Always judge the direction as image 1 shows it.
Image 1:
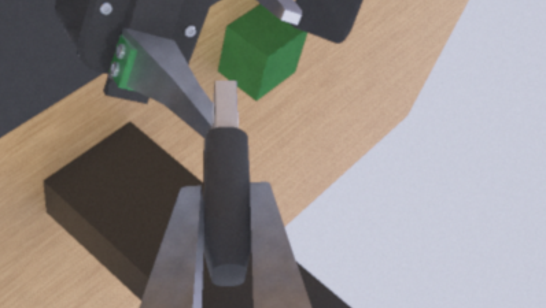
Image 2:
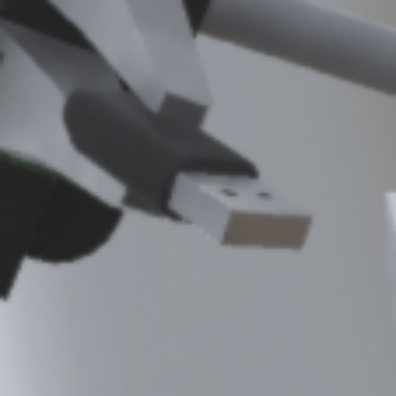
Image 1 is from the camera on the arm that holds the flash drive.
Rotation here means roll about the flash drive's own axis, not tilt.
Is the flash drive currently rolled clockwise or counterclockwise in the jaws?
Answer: Clockwise

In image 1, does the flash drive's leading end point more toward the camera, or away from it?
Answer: Away
